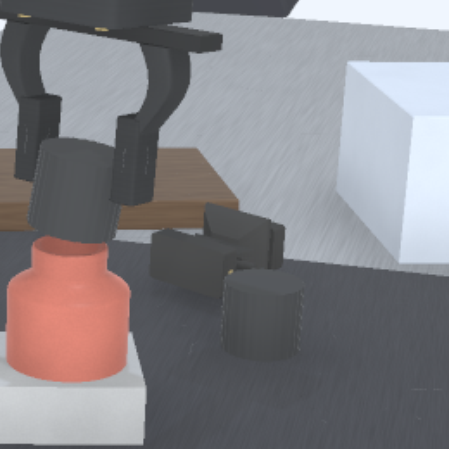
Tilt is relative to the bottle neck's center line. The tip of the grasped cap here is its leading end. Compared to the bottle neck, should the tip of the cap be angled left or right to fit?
Right.
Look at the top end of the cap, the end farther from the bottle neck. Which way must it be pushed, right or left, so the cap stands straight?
Left
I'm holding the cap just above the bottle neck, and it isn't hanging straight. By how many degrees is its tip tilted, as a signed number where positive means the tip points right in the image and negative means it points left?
-9°
